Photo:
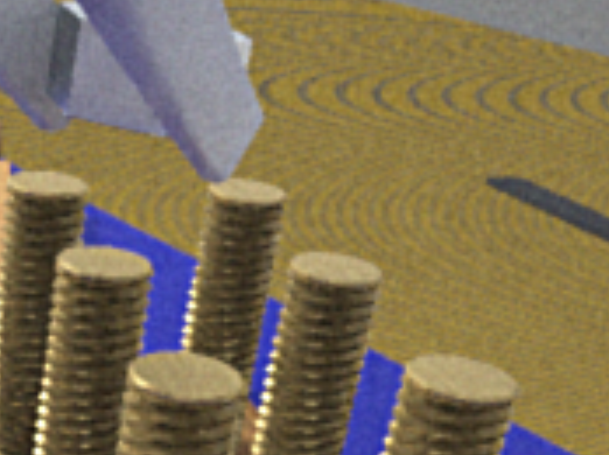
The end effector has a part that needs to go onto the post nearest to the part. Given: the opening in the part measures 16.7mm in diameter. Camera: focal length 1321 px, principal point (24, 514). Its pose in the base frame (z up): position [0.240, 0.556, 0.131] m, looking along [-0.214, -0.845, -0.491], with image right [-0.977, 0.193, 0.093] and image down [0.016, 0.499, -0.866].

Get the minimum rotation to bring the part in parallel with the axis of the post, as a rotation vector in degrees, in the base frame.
[0, 3, 0]
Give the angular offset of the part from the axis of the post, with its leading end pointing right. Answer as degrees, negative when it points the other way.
-3.0
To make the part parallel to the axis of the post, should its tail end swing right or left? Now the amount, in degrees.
Left, 3.0 degrees
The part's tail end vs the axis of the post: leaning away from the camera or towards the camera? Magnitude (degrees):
Away, 1.3 degrees
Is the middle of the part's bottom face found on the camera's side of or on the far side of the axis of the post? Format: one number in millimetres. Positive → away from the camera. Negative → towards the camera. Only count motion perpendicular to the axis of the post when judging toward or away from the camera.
1.0
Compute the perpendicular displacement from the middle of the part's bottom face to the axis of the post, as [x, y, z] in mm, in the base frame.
[2.1, 0.4, 0.0]
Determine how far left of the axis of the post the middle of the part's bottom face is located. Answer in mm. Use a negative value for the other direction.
-1.9
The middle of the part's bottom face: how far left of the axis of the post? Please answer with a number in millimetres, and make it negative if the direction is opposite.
-1.9
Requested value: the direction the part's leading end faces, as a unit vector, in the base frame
[0.06, 0.01, -1.00]
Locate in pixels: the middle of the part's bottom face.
(136, 114)
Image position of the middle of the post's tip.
(105, 260)
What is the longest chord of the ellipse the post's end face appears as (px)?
91 px
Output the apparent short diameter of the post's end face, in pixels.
29 px
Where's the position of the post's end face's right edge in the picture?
(150, 266)
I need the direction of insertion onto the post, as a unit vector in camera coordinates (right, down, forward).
[-0.09, 0.87, 0.49]
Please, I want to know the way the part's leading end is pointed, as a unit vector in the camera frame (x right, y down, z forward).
[-0.15, 0.87, 0.47]
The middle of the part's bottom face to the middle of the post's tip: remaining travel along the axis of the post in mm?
22.9 mm
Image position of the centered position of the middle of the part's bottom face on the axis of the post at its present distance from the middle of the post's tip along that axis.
(124, 114)
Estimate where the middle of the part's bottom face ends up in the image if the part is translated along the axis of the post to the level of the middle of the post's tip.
(117, 260)
